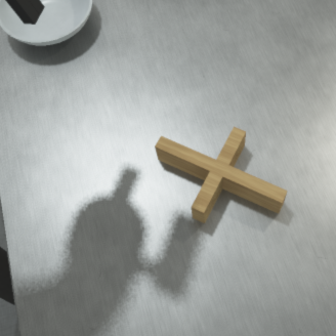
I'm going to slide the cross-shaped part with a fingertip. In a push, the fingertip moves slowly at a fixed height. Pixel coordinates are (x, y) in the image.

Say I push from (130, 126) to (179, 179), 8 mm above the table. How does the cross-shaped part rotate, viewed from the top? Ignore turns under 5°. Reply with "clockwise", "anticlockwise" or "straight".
anticlockwise
